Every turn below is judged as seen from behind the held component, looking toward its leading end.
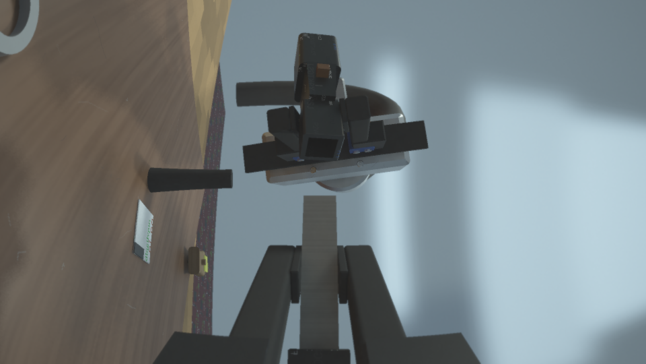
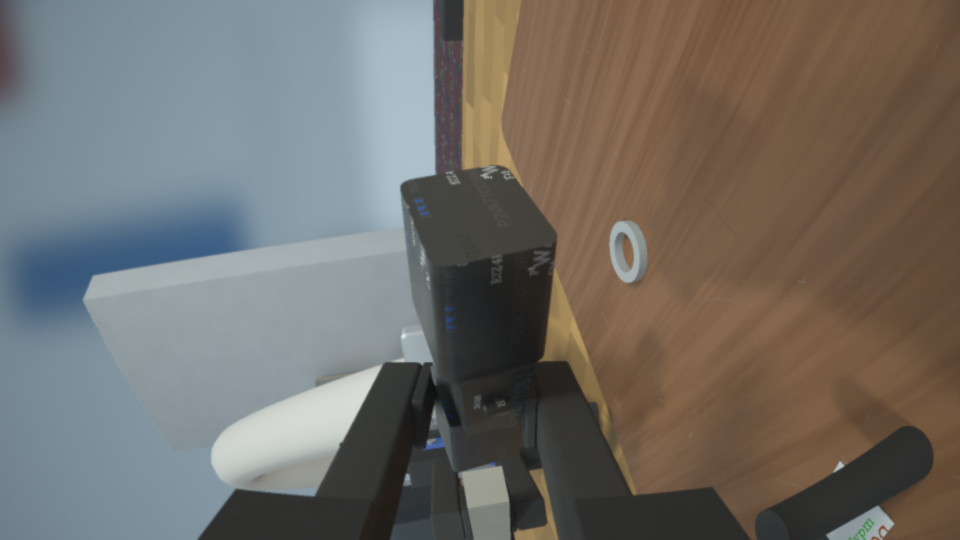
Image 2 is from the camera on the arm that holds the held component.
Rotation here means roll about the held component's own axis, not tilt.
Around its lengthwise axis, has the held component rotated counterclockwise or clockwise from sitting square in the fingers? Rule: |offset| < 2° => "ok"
counterclockwise
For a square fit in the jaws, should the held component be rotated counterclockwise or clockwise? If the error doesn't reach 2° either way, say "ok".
clockwise
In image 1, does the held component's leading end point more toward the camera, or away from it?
toward
